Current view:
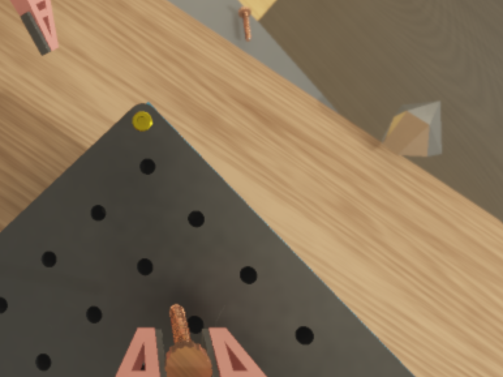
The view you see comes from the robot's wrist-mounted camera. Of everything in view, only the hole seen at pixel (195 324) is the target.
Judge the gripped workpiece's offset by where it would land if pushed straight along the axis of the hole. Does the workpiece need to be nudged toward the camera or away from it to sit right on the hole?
Away from it
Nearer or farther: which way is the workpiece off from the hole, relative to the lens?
Nearer
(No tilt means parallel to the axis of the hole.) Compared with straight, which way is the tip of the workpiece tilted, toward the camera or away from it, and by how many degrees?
Toward the camera, 3.9°
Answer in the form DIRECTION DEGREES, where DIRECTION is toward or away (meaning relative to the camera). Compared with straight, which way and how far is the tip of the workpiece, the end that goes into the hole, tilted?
toward 3.9
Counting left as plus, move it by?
-4.9 mm
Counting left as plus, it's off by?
4.9 mm
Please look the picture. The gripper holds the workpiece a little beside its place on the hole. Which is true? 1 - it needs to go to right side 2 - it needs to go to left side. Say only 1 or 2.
1
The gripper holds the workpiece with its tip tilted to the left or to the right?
The tip is tilted to the left.
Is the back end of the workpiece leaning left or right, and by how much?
Right, 4.2°
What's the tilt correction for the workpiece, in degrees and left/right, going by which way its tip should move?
4.2° right
